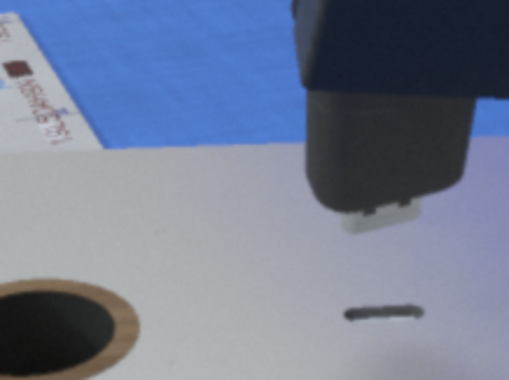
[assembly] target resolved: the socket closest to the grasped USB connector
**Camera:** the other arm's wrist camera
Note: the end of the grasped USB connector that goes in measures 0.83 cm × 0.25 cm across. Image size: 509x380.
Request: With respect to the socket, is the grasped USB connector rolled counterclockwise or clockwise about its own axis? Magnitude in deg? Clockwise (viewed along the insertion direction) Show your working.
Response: Across its tip, its midline runs from (342, 229) to (418, 210)
Matched to the socket, that would run from (340, 222) to (420, 216)
So it's rolled about 12° counterclockwise
Answer: Counterclockwise, 12 deg
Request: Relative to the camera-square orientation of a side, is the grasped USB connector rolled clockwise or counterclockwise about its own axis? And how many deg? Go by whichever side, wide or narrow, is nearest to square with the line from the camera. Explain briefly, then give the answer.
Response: Across its tip, its midline runs from (342, 229) to (418, 210)
Square to the camera, that would run from (340, 215) to (421, 223)
So it's rolled about 24° counterclockwise
Answer: Counterclockwise, 24 deg
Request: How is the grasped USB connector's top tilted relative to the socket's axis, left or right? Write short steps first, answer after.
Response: Tip at (380, 219)
10 mm back along its center line: (387, 151)
If it were straight, that would be at (383, 123)
The difference has a component of 4.6 px right
At about 10.58 px/mm, that's 4.6 / 10.58 = 0.4 mm
Its top leans asin(0.4 / 10) = 2° that way, so its tip points left
Answer: Right
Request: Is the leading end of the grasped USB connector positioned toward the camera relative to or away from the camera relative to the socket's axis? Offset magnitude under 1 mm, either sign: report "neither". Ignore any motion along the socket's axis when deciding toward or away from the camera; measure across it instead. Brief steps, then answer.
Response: Tip at (380, 219), socket at (384, 313)
Gap along the axis ≈ 11.8 mm
Pushed straight in, it lands at (377, 321)
Its miss has a component of 8.0 px toward the camera
Scale that way ≈ 4.89 px/mm
Offset = 8.0 / 4.89 = 1.6 mm
Answer: Toward
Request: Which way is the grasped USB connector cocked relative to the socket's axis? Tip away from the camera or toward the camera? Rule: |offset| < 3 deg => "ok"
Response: Away
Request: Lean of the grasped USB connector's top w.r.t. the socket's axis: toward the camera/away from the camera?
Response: Toward
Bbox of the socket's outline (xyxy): [343, 304, 424, 322]
